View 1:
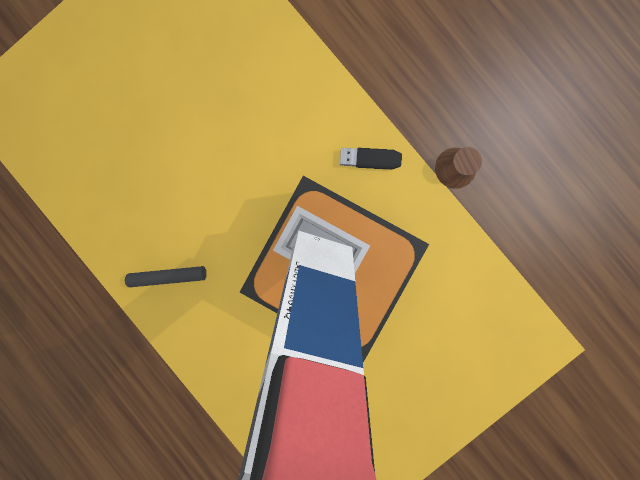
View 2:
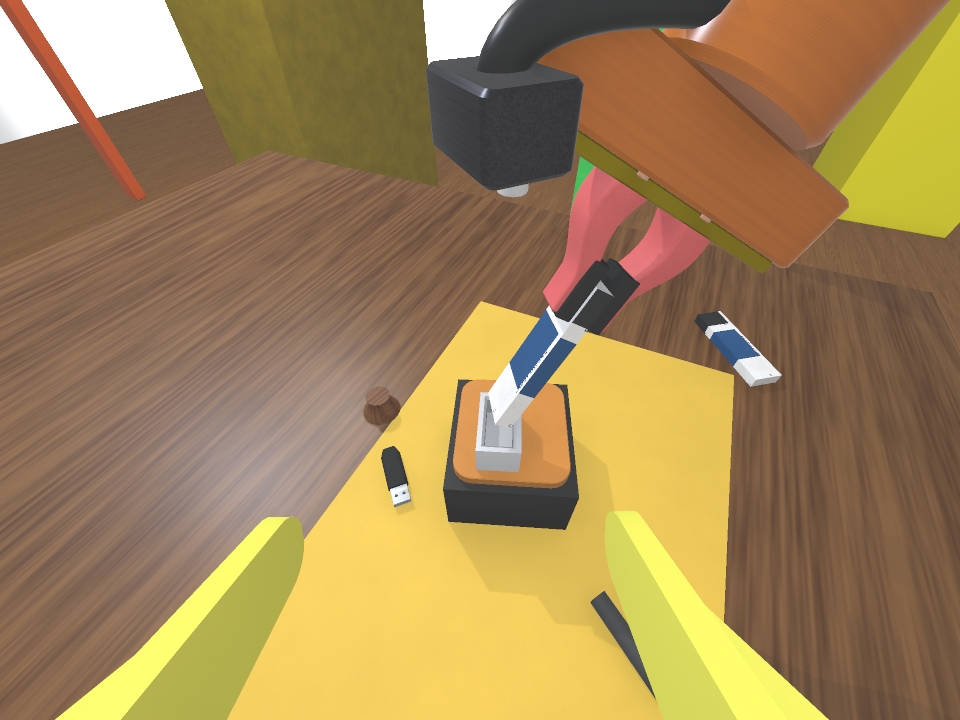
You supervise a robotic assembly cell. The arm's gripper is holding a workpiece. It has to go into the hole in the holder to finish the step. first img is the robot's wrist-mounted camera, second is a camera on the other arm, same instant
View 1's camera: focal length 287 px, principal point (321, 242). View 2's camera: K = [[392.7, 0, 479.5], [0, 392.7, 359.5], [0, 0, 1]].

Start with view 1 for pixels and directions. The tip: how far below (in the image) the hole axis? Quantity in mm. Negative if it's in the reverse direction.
-0.6
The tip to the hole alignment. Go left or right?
Left
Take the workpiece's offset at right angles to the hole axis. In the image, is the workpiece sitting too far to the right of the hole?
Yes
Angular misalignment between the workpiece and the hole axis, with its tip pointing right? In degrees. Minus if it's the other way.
1
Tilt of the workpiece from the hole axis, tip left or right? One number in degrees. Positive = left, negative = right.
-1
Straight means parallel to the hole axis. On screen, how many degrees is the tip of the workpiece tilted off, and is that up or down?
31°, up
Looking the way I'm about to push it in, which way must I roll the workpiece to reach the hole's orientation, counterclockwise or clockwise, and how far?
Clockwise, 9°.
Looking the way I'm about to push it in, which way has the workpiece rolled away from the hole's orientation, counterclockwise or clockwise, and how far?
Counterclockwise, 9°.
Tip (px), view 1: (322, 247)
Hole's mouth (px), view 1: (321, 248)
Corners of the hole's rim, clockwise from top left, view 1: (300, 217), (358, 249), (341, 278), (284, 246)
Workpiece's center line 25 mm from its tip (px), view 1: (319, 283)
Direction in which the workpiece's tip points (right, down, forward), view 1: [0.04, -0.52, 0.85]
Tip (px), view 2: (498, 410)
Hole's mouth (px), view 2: (499, 420)
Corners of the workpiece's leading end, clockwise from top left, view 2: (488, 392), (502, 397), (510, 429), (494, 424)
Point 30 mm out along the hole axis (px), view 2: (501, 387)
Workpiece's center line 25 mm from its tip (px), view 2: (522, 378)
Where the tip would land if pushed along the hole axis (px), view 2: (498, 420)
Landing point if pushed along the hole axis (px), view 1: (322, 246)
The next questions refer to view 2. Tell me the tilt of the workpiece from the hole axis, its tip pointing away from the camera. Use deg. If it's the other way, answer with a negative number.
-15
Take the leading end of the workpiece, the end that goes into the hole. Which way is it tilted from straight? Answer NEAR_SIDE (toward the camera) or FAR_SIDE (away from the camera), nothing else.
NEAR_SIDE
